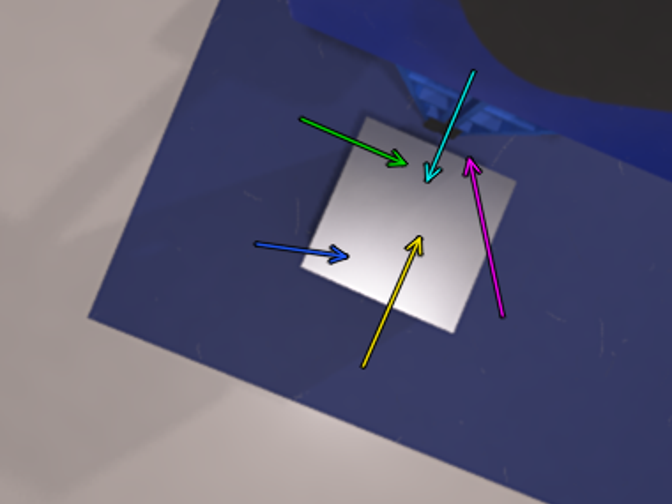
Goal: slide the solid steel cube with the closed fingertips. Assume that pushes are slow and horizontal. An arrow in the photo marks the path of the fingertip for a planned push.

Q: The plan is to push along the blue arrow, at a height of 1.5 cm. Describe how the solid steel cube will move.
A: It slides, and turns counterclockwise by about 25° (seen from above).

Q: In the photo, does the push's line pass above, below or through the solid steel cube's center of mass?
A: Below it

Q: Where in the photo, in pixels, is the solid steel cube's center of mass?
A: (402, 224)

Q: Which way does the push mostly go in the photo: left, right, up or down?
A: right

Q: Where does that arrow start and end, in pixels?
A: From (256, 243) to (345, 256)
